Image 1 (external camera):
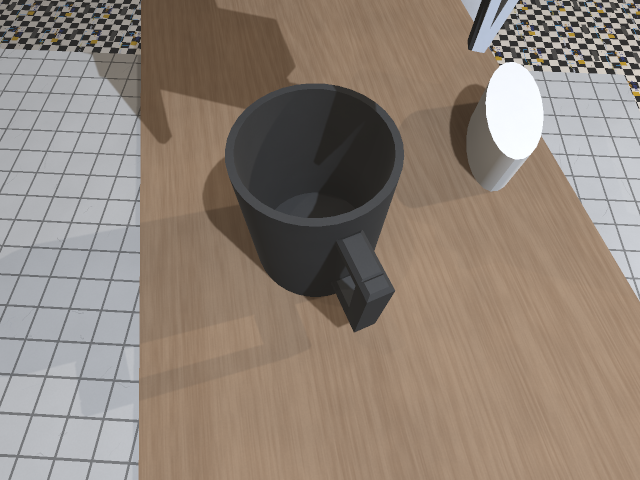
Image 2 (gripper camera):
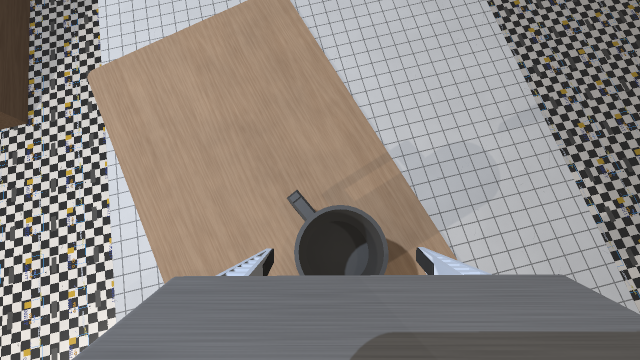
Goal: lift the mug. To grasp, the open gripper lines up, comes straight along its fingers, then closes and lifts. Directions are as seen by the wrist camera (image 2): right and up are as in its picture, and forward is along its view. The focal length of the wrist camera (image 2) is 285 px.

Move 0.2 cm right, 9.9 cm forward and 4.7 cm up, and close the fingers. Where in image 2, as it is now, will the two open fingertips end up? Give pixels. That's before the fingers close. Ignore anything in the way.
(292, 178) and (382, 176)

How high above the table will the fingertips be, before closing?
5.8 cm

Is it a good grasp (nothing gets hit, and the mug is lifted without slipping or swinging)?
No
